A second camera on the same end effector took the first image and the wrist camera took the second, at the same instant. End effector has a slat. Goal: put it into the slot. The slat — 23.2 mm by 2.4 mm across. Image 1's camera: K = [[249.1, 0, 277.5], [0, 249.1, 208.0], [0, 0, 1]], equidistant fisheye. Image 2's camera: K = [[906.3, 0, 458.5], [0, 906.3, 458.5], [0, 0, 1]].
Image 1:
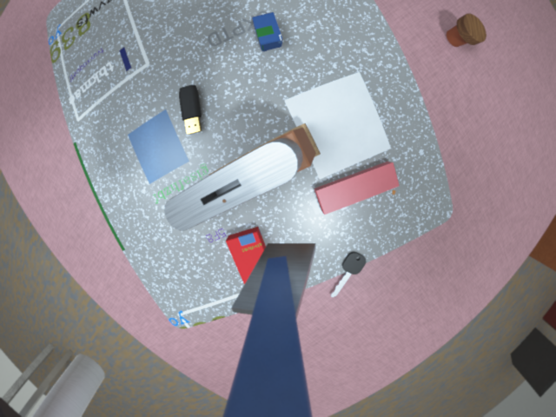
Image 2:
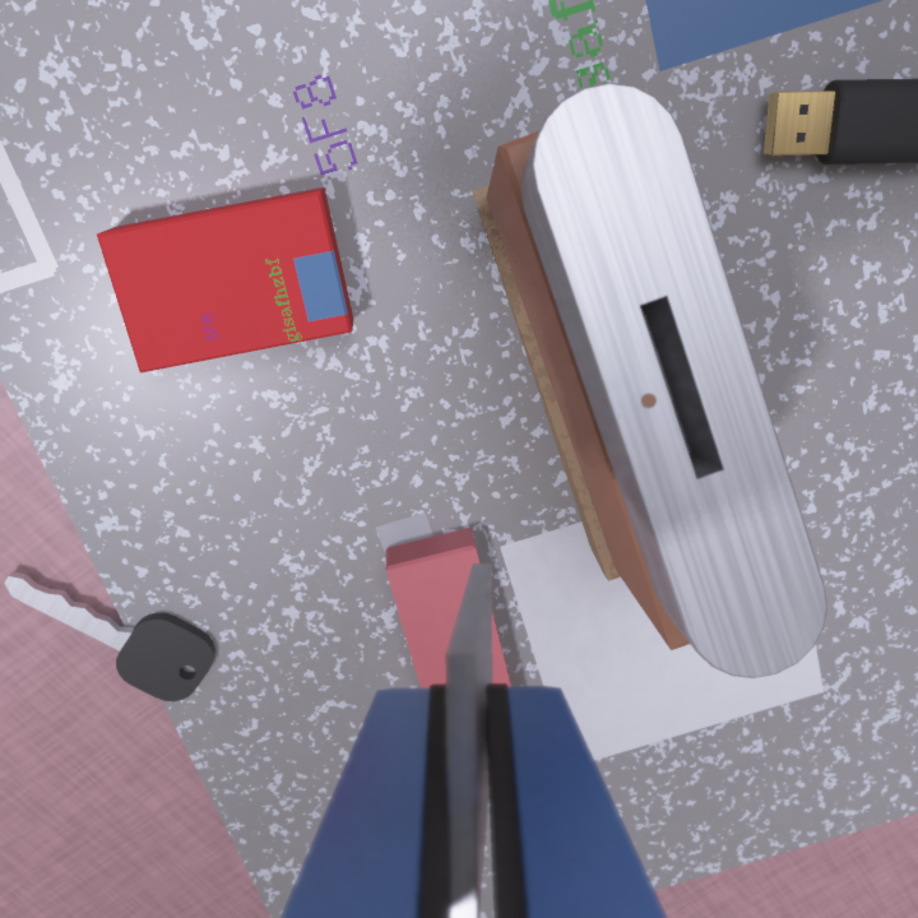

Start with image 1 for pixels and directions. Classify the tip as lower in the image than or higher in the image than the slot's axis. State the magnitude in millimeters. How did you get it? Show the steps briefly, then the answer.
Tip at (291, 245), slot at (219, 192)
Gap along the axis ≈ 6.5 mm
Pushed straight in, it lands at (293, 239)
Its miss has a component of 40.9 px toward the bottom of the picture
Scale that way ≈ 1.89 px/mm
Offset = 40.9 / 1.89 = 21.6 mm
Answer: 21.6 mm lower

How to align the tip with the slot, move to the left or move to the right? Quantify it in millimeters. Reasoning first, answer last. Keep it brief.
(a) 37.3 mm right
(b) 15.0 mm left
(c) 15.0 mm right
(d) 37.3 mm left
Tip at (291, 245), slot at (219, 192)
Gap along the axis ≈ 6.5 mm
Pushed straight in, it lands at (293, 239)
Its miss has a component of 73.2 px to the right
Scale that way ≈ 1.96 px/mm
Offset = 73.2 / 1.96 = 37.3 mm
Answer: d

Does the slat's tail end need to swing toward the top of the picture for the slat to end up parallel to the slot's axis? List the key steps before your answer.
Tip at (291, 245)
10 mm back along its center line: (286, 257)
If it were straight, that would be at (287, 256)
The difference has a component of 1.6 px toward the bottom of the picture
At about 1.94 px/mm, that's 1.6 / 1.94 = 0.8 mm
Its tail end leans asin(0.8 / 10) = 5° that way, so its tip points toward the top of the picture
Answer: Yes

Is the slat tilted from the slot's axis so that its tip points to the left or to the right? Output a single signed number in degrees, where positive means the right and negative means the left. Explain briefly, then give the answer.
Tip at (291, 245)
10 mm back along its center line: (286, 257)
If it were straight, that would be at (287, 256)
The difference has a component of 1.5 px to the left
At about 2.27 px/mm, that's 1.5 / 2.27 = 0.7 mm
Its tail end leans asin(0.7 / 10) = 4° that way, so its tip points to the right
Answer: 4

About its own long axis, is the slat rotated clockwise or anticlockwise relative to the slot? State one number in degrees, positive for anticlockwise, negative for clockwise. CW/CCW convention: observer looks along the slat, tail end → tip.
-19

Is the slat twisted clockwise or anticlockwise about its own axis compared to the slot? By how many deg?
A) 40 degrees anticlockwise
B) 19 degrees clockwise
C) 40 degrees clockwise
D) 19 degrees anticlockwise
B
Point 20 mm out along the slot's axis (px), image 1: (200, 206)
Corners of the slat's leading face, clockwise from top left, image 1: (267, 243), (315, 242), (316, 247), (268, 247)
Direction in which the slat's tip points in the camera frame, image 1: [0.26, -0.42, 0.87]
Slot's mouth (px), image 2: (682, 388)
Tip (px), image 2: (483, 650)
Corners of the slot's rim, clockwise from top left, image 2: (639, 305), (667, 295), (724, 469), (696, 479)
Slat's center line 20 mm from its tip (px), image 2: (475, 700)
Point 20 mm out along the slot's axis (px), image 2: (726, 399)
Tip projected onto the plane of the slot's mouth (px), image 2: (481, 634)
